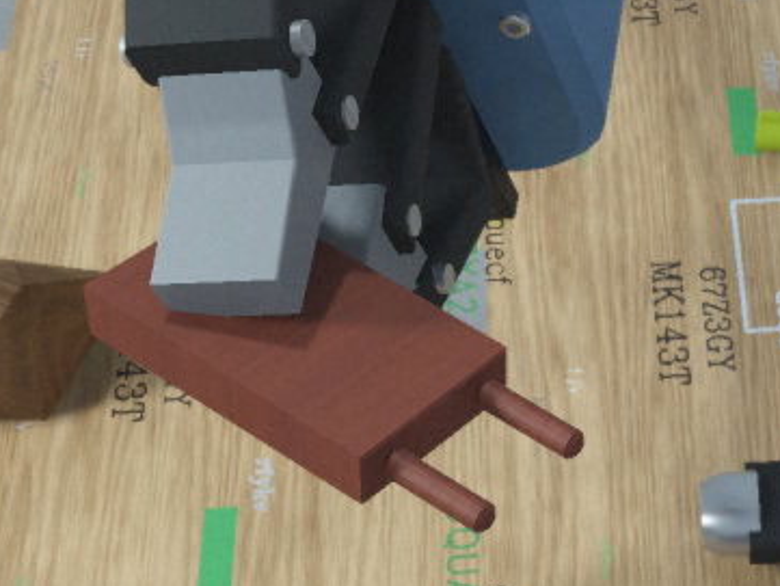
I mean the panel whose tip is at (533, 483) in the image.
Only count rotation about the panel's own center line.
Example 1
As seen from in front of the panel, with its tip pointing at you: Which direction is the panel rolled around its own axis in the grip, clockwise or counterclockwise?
Clockwise
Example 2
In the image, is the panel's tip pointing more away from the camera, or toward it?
Toward
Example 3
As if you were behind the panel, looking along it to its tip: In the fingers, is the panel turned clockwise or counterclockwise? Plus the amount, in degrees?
Counterclockwise, 24 deg
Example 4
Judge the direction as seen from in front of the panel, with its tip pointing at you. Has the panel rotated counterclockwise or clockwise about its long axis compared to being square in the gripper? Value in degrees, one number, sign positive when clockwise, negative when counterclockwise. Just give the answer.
24
